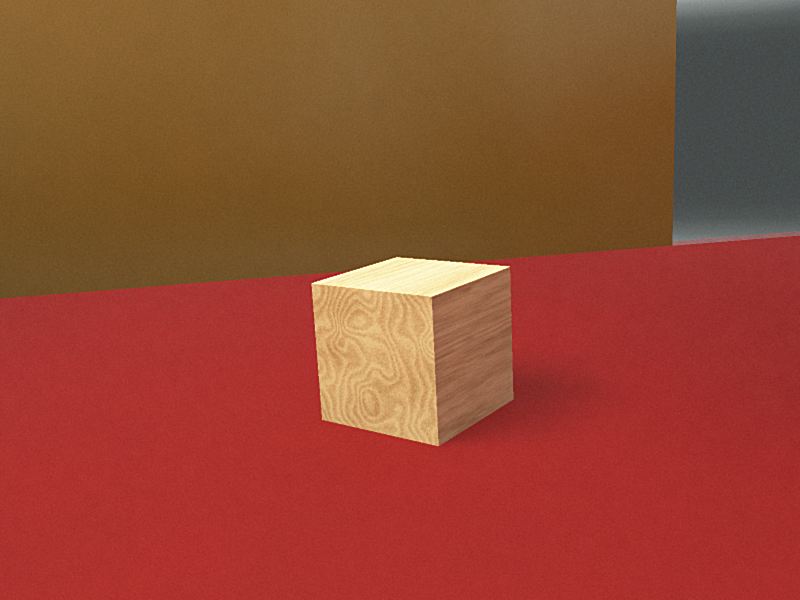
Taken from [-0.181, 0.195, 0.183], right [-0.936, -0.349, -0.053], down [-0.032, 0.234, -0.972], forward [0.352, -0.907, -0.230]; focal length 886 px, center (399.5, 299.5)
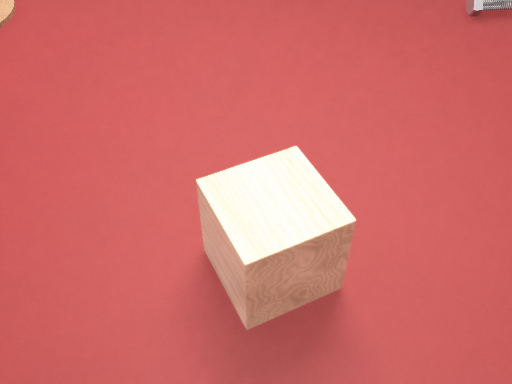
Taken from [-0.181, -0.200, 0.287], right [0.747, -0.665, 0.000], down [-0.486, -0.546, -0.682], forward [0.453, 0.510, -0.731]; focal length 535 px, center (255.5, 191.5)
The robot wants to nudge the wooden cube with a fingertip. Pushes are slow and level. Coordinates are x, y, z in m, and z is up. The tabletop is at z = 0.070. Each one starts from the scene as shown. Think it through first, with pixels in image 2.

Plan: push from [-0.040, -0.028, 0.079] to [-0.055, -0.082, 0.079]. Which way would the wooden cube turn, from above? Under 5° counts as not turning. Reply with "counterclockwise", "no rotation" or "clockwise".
Center of mass: [272, 236]
Path: [240, 155] to [287, 223]
Looking along the push, its line passes 0.017 m left of the center of mass.
Pushing on the left turns it clockwise.
Answer: clockwise

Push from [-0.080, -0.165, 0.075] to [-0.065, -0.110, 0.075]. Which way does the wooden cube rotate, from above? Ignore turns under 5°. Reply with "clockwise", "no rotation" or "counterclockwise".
Center of mass: [272, 236]
Path: [383, 378] to [313, 273]
Looking along the push, its line passes 0.015 m right of the center of mass.
Pushing on the right turns it counterclockwise.
Answer: counterclockwise

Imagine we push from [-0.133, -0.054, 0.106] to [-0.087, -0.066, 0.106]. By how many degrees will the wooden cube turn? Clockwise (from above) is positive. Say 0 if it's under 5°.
Center of mass: [272, 236]
Path: [113, 238] to [215, 202]
Looking along the push, its line passes 0.021 m left of the center of mass.
Pushing on the left turns it clockwise.
Answer: 24

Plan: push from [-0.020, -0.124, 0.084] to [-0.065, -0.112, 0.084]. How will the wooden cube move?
Center of mass: [272, 236]
Path: [400, 230] to [317, 265]
Looking along the push, its line passes 0.017 m left of the center of mass.
Pushing on the left turns it clockwise.
Answer: It slides, and turns clockwise by about 25° (seen from above).
